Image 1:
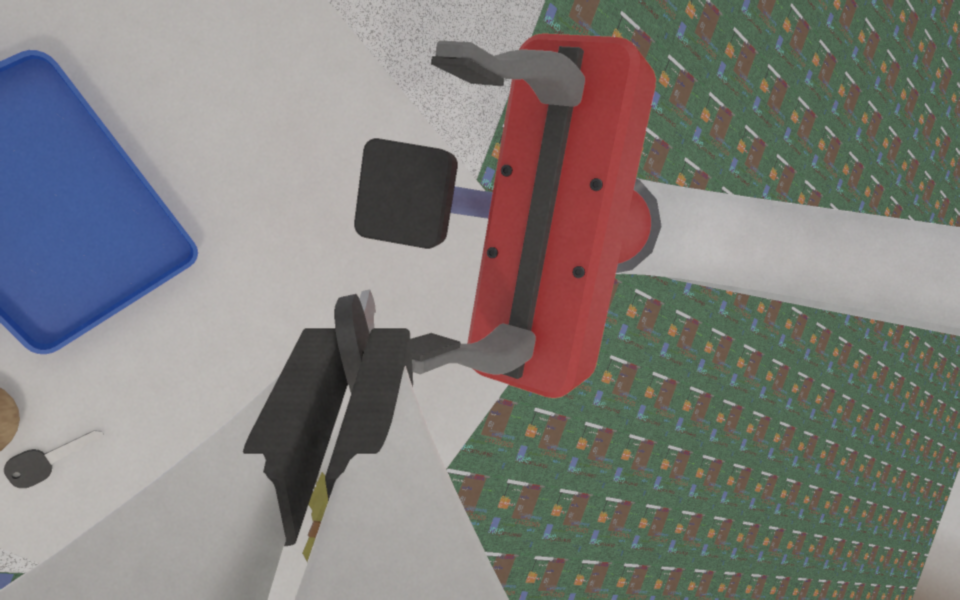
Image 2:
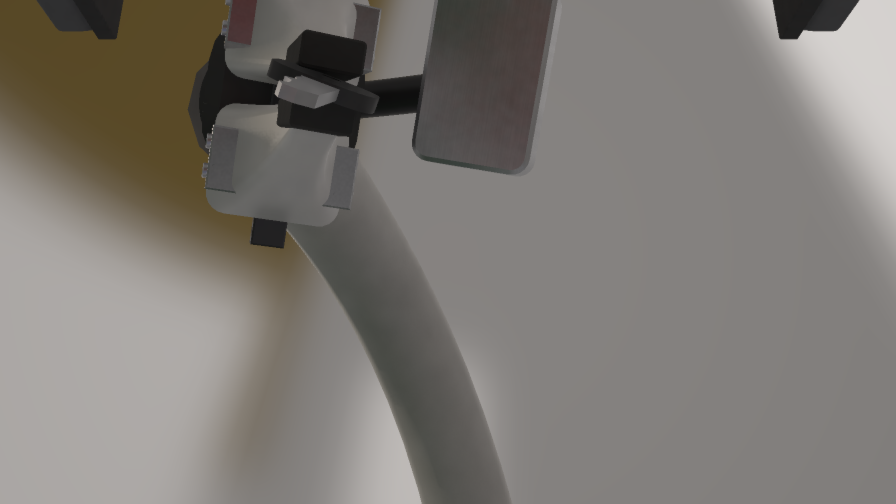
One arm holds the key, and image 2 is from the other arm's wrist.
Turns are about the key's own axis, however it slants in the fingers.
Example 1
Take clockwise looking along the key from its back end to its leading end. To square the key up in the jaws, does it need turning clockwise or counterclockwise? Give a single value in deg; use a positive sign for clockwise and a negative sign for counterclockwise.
+11
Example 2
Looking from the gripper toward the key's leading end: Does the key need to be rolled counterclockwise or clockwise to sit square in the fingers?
Clockwise
